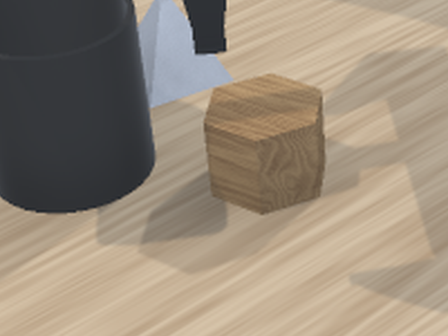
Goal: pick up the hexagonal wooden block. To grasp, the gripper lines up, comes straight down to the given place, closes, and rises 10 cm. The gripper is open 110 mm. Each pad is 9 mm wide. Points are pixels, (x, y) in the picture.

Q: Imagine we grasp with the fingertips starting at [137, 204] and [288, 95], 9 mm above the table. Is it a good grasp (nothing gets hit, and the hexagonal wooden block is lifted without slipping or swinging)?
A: No.
